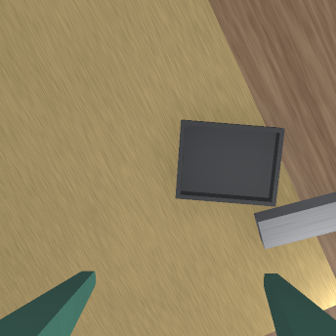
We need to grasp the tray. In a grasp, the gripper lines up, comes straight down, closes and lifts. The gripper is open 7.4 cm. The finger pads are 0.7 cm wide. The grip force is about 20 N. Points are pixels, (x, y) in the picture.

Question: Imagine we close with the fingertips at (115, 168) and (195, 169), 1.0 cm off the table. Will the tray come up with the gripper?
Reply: Yes.
